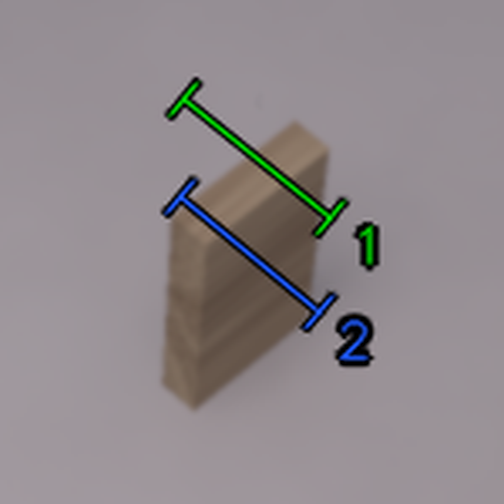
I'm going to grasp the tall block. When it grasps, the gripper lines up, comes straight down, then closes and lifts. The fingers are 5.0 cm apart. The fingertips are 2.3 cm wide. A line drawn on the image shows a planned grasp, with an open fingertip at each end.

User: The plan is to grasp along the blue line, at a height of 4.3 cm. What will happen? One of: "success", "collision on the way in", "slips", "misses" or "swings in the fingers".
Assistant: success
